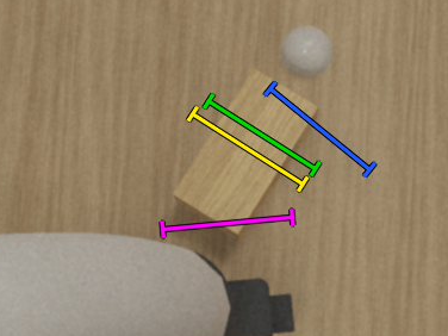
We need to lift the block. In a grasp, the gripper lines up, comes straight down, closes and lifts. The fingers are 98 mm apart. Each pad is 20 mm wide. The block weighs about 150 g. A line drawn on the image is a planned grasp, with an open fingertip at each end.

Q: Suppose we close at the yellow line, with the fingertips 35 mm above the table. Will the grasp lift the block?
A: Yes.
